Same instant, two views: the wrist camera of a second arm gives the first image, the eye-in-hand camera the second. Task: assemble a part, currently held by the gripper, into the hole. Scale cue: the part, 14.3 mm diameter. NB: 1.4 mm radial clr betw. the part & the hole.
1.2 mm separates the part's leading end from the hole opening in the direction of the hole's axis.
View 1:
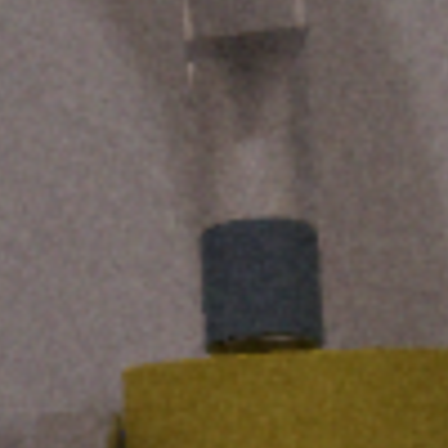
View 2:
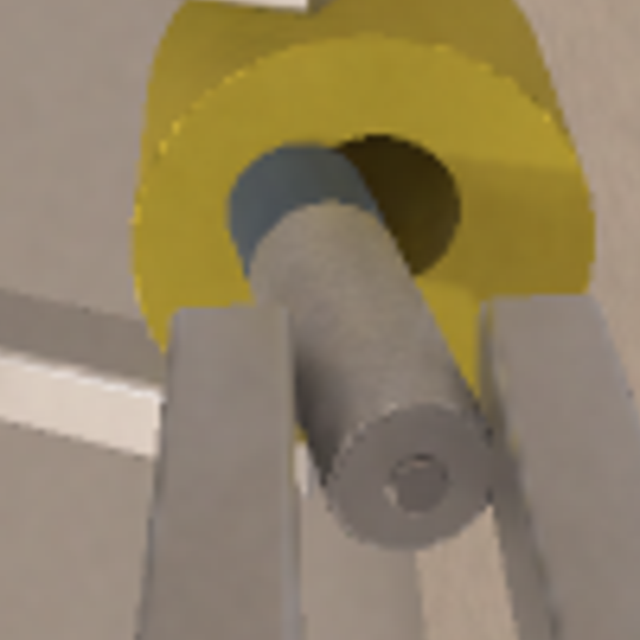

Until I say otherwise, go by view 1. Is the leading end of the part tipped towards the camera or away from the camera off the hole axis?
towards
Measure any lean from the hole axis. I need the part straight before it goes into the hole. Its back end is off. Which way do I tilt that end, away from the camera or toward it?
Toward the camera.
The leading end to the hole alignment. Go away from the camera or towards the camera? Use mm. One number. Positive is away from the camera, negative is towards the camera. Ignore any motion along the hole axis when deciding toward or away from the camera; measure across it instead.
8.1
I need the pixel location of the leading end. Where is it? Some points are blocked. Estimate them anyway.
[264, 349]
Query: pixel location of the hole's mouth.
[275, 362]
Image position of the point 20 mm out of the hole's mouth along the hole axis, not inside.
[268, 202]
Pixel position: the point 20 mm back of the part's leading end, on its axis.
[256, 188]
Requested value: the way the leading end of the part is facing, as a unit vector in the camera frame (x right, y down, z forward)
[0.05, 0.98, -0.18]
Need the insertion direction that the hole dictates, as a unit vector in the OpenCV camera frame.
[0.05, 1.00, -0.02]
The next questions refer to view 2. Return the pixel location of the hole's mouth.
[376, 212]
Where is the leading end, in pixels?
[296, 206]
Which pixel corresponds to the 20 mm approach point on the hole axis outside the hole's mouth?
[388, 308]
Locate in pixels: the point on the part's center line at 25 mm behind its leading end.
[348, 327]
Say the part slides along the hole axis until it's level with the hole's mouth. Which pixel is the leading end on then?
[295, 201]
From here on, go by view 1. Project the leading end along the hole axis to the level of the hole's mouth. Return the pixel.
[265, 360]
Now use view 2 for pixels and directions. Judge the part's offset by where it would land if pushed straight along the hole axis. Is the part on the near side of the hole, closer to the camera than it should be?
Yes
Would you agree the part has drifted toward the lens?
Yes
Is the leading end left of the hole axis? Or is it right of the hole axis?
left
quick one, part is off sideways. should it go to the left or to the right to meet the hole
to the right
